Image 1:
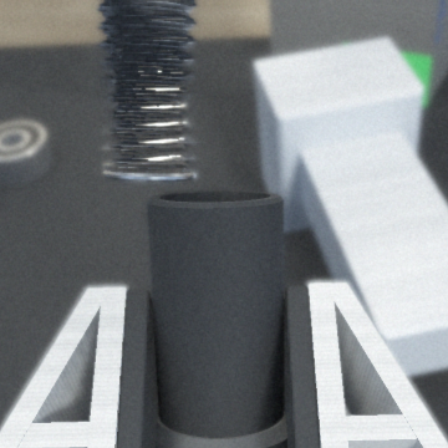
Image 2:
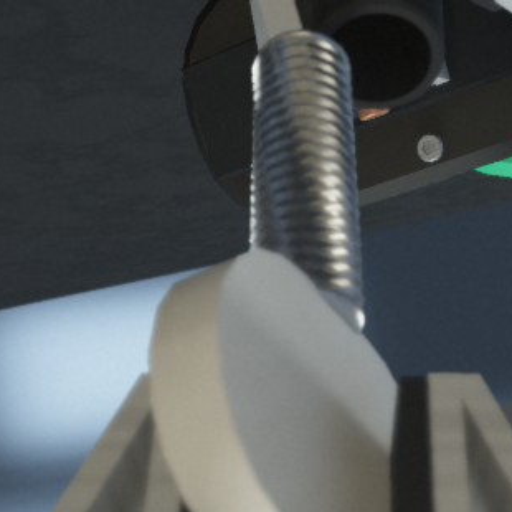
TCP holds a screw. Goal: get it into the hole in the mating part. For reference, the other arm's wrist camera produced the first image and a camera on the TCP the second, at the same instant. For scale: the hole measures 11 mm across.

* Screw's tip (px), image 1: (150, 178)
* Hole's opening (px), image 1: (215, 196)
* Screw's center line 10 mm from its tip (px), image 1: (148, 74)
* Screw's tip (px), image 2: (301, 69)
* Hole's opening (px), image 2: (377, 59)
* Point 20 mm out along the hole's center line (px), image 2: (379, 213)
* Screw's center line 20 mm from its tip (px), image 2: (305, 222)
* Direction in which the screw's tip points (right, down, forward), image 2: [-0.03, -0.89, 0.45]
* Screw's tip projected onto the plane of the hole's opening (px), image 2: (302, 58)
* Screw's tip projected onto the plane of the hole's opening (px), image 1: (150, 194)
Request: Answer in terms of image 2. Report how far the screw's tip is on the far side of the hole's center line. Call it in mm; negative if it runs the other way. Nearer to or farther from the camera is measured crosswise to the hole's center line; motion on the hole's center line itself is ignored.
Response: 0
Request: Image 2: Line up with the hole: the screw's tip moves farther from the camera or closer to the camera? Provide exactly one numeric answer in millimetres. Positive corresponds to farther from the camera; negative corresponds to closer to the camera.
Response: 0
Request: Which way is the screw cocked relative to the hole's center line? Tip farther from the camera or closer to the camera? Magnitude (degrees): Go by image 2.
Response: 1° farther
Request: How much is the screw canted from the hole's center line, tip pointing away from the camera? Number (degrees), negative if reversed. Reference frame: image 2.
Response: 1
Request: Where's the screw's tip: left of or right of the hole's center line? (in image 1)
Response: Left
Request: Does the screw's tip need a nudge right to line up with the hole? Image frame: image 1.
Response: Yes
